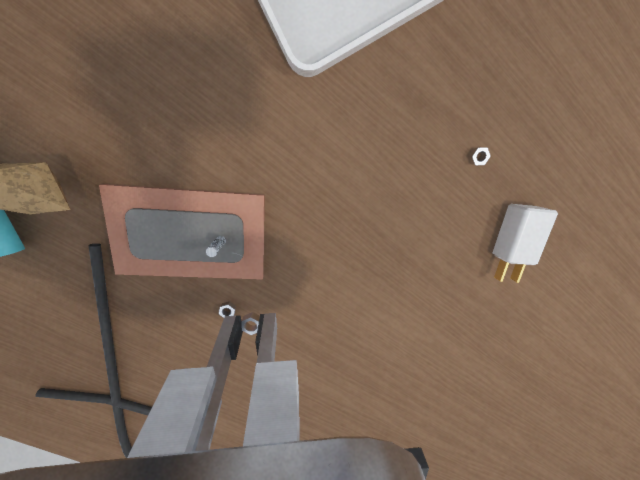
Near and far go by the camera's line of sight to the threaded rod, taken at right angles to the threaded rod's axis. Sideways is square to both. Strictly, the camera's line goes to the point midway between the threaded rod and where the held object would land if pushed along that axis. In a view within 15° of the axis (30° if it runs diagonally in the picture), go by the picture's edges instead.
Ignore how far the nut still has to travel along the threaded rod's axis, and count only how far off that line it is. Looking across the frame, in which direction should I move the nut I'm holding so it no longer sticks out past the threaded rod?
To the left.

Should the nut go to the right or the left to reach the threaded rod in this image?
The left

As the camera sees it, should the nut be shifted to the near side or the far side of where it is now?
the near side
